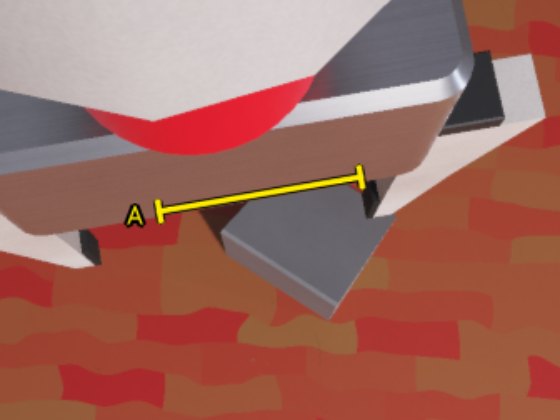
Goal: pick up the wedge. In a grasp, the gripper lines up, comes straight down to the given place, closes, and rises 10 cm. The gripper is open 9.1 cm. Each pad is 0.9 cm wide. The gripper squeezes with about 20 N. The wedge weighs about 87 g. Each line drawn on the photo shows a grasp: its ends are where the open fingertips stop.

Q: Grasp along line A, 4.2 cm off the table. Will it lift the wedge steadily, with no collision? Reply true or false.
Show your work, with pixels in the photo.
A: Open fingertips: (159, 211) and (360, 176)
Way in: clear.
Between the pads: nothing. They close 0.4 cm short of it.
Answer: false
